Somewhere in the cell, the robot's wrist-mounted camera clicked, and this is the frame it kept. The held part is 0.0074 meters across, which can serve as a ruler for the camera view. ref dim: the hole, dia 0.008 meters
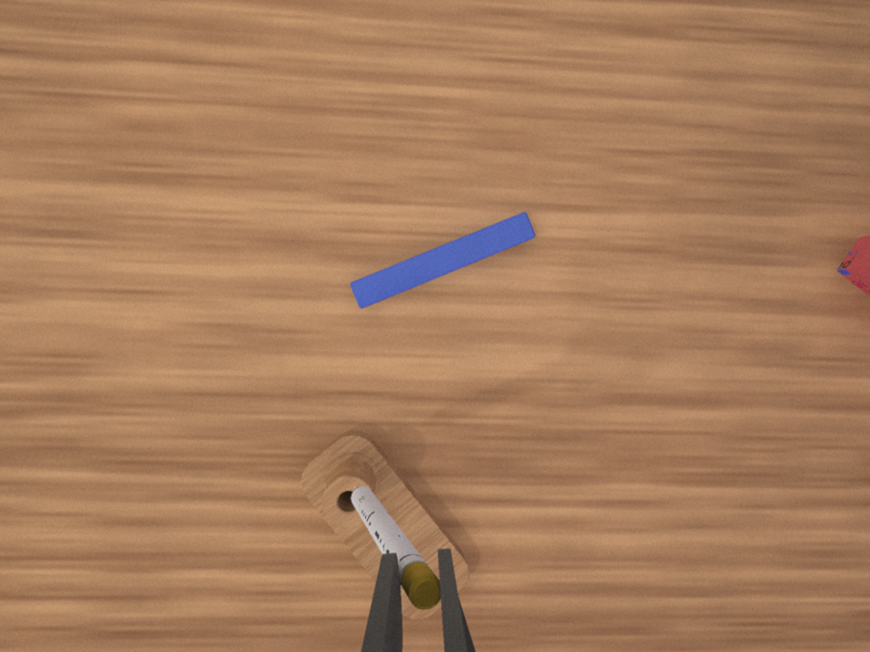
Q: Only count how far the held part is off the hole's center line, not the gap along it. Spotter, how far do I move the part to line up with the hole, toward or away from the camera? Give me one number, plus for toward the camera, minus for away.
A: -7.9 mm
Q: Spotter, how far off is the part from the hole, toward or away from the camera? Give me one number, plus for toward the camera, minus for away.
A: +7.9 mm
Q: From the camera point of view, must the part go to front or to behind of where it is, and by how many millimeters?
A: To behind, 7.9 mm
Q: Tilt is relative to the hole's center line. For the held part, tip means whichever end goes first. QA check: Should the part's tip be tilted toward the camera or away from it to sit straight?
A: The tip should be tilted 3° toward the camera.
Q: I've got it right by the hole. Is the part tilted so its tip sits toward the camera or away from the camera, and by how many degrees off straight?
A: Tip away from the camera, 3°
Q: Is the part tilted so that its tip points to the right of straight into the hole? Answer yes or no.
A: no
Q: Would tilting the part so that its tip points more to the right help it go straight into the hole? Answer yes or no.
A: yes
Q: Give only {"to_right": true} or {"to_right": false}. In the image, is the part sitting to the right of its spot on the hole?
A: {"to_right": true}
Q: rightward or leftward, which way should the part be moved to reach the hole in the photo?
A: leftward
